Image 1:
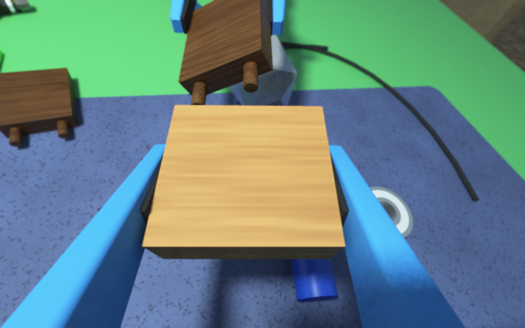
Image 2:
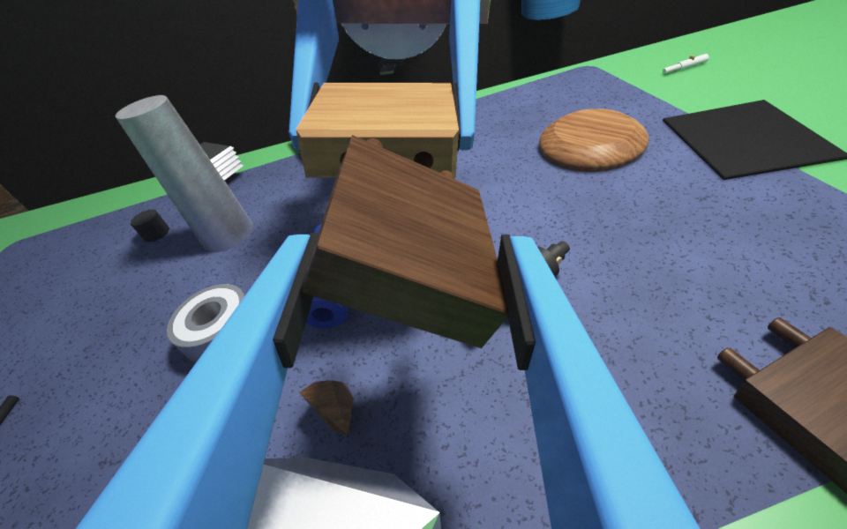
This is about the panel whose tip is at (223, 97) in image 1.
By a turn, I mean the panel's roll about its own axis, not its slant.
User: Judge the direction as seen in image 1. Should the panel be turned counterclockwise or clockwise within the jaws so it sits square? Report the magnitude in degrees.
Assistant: 25 deg clockwise
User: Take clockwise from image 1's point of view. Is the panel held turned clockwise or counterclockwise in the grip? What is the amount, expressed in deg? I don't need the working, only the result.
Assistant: 25 deg counterclockwise
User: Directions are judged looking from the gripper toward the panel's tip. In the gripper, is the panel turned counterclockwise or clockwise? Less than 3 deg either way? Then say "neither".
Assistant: clockwise
